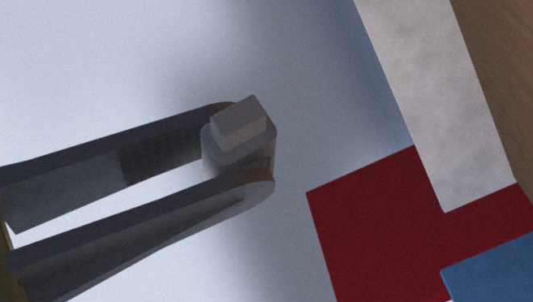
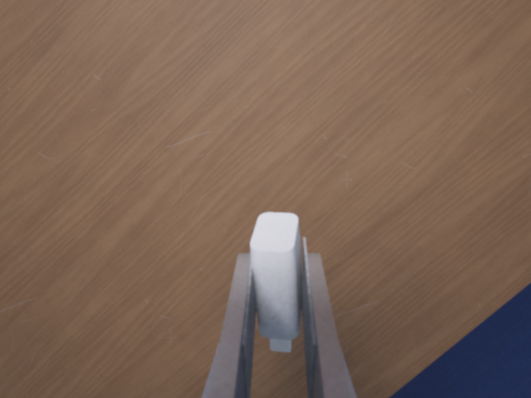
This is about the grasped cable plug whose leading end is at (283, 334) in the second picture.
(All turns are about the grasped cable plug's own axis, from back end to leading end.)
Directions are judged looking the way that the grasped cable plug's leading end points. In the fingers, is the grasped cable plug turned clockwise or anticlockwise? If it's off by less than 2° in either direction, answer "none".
clockwise
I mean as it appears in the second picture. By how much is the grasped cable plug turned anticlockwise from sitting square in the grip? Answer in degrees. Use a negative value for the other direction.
-8
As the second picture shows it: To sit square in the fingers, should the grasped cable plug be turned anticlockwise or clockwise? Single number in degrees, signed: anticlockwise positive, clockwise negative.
8
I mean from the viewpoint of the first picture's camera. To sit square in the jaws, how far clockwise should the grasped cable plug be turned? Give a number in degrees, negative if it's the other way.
8
